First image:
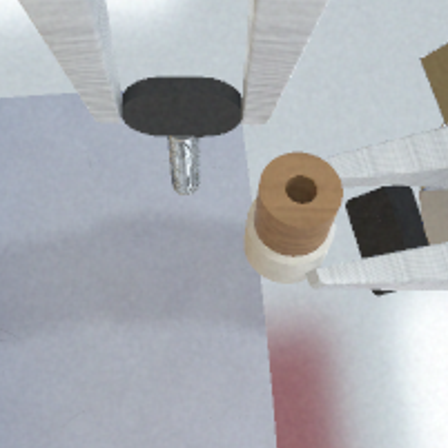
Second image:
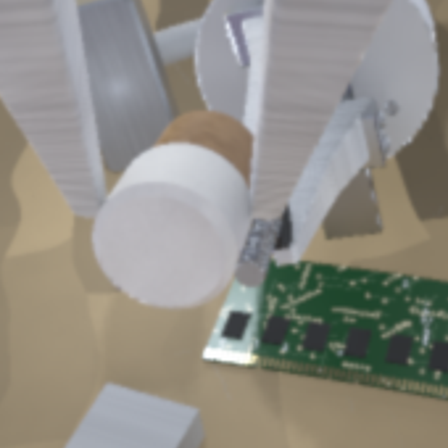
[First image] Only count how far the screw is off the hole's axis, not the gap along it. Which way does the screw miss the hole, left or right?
left
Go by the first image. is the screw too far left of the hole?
yes
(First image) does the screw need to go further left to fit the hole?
no
